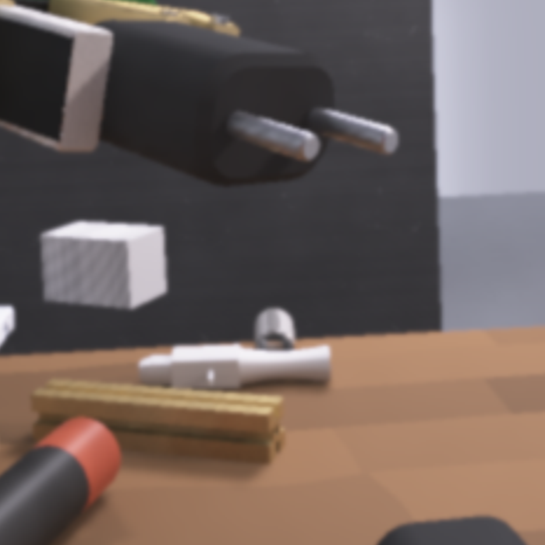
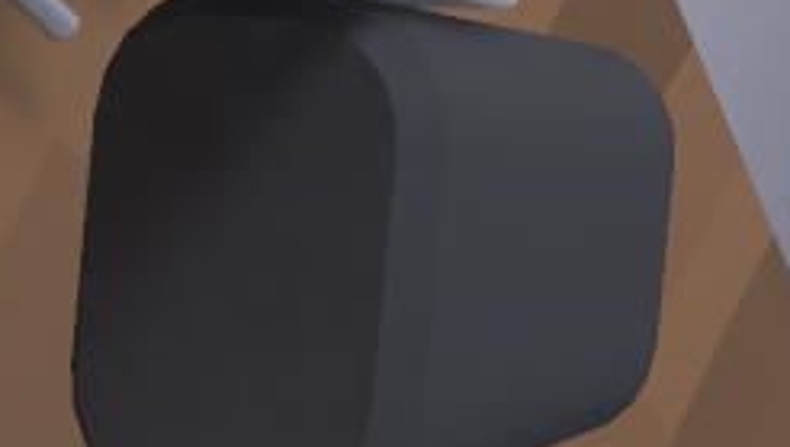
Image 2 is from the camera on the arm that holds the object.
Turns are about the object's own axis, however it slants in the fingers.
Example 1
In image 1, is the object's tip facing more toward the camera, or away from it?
toward
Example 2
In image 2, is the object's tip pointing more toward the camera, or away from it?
away
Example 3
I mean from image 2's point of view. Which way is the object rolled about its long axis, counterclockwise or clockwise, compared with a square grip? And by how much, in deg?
3° clockwise
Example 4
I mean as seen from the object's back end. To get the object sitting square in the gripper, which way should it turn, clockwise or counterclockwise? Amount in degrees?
3° counterclockwise
